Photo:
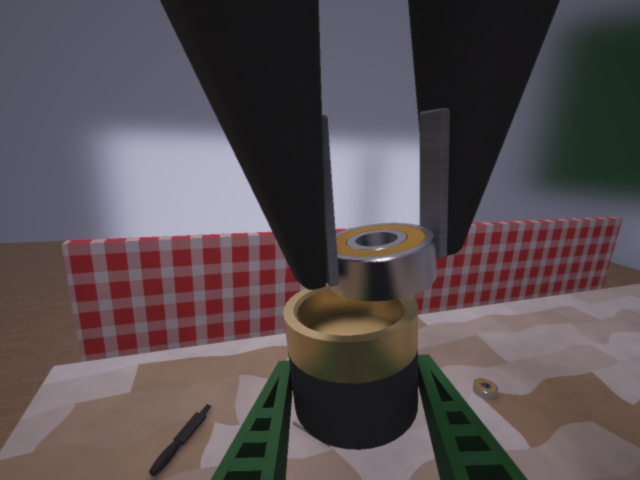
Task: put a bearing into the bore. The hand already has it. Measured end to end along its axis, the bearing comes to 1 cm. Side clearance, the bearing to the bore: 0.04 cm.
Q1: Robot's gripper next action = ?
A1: Tilt the bearing's back end 4° to the right and 2° away from the viewer, pivoting on its leading end. Move the bearing 8 mm to the left and 1 mm away from the viewer. Then slide it straight in.
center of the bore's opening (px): [349, 304]
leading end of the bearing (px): [380, 274]
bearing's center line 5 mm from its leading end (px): [378, 256]
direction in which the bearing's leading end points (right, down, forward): [0.16, 0.94, 0.30]
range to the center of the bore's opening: 9.4 cm
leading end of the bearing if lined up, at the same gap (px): [347, 273]
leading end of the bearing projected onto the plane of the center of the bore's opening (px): [381, 306]
